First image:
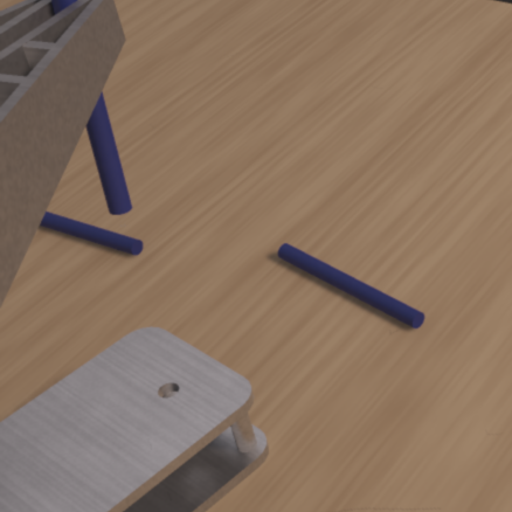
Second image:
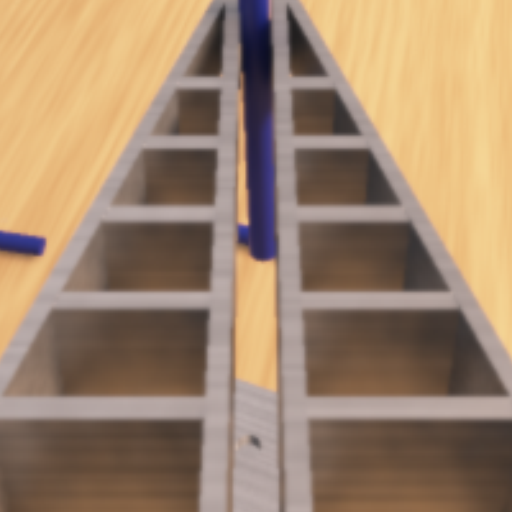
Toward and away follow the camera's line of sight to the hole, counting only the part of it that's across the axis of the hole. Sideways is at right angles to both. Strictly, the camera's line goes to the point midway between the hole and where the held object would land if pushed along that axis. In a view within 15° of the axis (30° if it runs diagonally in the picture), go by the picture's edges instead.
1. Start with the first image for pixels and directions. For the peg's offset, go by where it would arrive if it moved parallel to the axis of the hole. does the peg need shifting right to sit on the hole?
no
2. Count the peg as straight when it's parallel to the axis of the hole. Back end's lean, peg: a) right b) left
a
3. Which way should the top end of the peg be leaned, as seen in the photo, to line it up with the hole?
Left
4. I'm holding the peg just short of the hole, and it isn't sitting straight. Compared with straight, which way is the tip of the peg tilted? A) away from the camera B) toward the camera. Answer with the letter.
B
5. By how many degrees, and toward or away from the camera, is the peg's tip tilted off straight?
7 degrees, toward the camera.
